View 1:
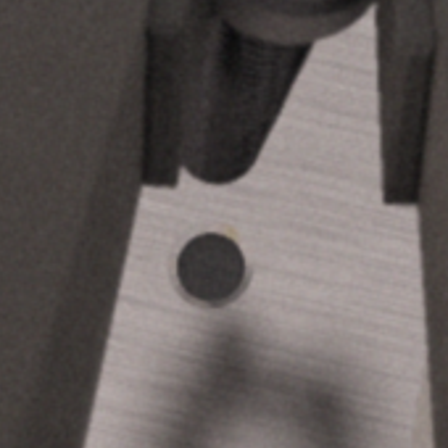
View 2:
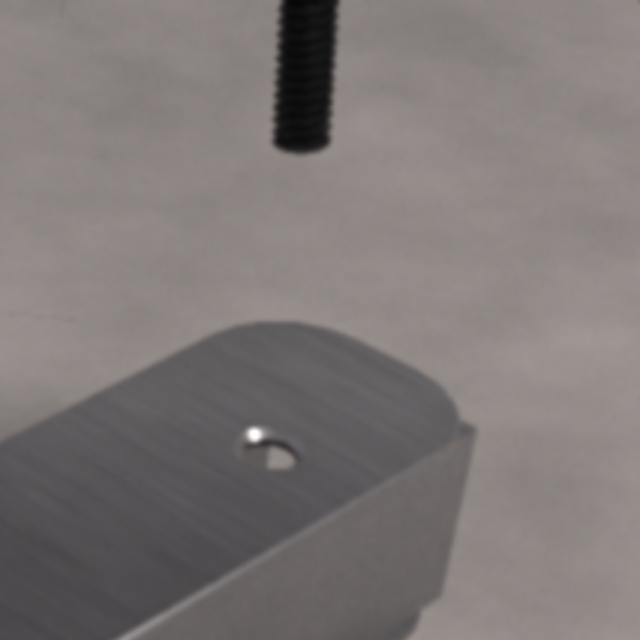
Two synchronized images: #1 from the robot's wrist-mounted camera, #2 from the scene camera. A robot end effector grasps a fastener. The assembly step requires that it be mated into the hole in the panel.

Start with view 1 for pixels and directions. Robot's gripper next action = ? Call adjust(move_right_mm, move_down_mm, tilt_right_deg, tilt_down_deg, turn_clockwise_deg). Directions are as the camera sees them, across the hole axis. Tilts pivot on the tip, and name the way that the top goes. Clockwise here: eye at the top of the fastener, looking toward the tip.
adjust(-1.7, 0.4, -6, -3, 0)
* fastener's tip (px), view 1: (217, 144)
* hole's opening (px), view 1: (210, 264)
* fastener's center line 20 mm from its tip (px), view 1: (240, 81)
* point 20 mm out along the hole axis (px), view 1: (206, 223)
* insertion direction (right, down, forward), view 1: [-0.03, 0.42, 0.91]
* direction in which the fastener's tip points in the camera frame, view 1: [-0.14, 0.37, 0.92]
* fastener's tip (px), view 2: (300, 144)
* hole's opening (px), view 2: (269, 448)
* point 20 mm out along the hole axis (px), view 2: (286, 329)
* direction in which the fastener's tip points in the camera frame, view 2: [0.05, 0.82, 0.57]
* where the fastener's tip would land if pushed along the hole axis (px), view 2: (258, 446)
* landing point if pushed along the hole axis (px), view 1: (224, 261)
